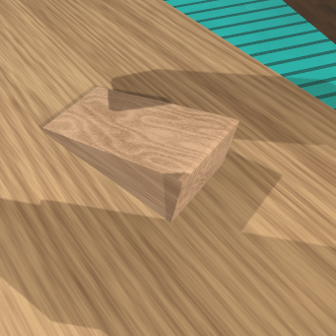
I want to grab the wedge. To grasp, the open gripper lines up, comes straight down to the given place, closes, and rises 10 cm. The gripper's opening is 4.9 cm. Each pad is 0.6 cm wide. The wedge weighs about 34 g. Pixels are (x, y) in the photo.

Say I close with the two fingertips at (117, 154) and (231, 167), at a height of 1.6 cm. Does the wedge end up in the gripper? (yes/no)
no
